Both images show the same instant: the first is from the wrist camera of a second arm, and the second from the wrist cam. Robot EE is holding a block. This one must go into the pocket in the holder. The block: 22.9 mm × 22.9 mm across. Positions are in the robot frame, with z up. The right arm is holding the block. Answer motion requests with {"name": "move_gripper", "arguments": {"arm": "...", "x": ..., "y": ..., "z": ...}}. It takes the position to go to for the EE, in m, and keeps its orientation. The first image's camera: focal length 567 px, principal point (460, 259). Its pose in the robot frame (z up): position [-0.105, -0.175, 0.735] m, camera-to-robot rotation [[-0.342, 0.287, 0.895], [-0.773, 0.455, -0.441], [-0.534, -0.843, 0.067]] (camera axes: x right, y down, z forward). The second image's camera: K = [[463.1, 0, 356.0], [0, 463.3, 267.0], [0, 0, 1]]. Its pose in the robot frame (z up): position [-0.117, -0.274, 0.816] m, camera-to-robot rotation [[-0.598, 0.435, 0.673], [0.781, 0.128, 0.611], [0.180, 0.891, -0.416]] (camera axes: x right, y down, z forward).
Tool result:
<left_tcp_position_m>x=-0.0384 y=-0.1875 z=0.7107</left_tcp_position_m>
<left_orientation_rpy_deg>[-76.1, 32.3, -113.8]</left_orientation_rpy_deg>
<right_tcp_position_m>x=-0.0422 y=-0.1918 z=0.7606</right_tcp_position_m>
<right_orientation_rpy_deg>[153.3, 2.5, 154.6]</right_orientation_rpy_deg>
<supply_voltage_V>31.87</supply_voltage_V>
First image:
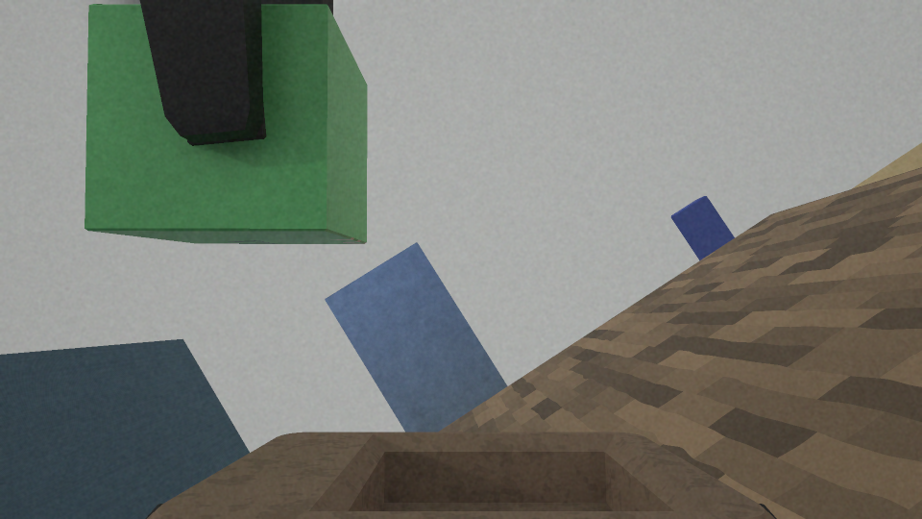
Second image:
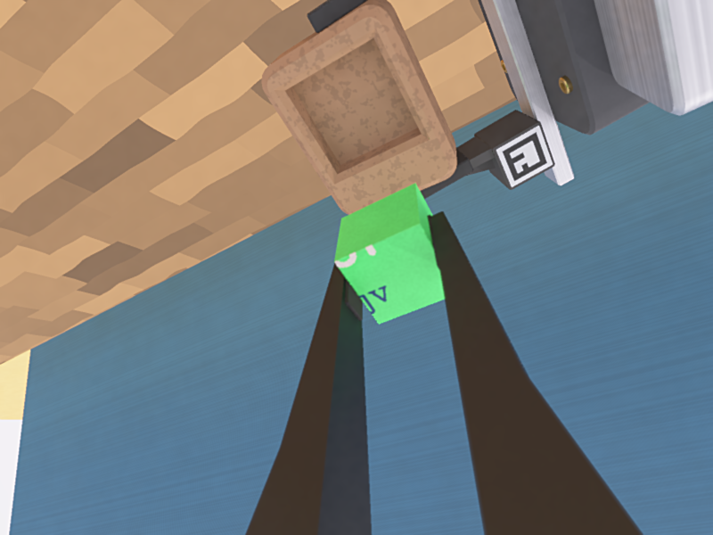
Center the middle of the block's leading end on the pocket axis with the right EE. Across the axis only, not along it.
{"name": "move_gripper", "arguments": {"arm": "right", "x": -0.0503, "y": -0.2148, "z": 0.7451}}
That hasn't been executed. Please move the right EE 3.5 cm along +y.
{"name": "move_gripper", "arguments": {"arm": "right", "x": -0.0422, "y": -0.1568, "z": 0.7606}}
